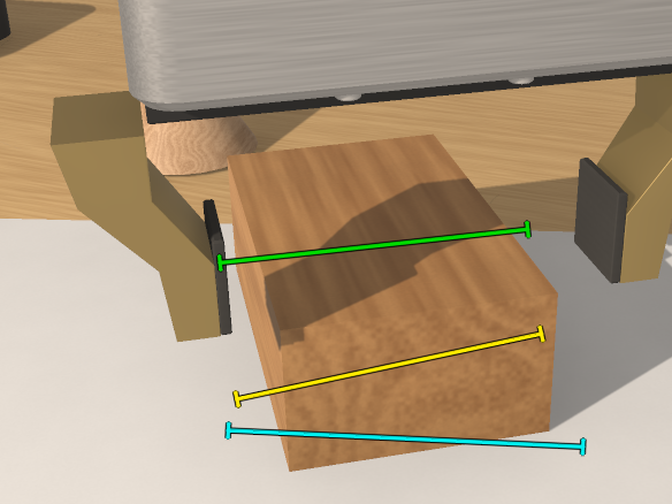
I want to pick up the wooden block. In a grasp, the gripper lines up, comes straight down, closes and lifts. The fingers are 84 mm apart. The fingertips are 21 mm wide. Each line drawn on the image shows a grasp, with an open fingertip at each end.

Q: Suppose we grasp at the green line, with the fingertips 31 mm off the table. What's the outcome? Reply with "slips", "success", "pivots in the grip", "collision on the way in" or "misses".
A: success
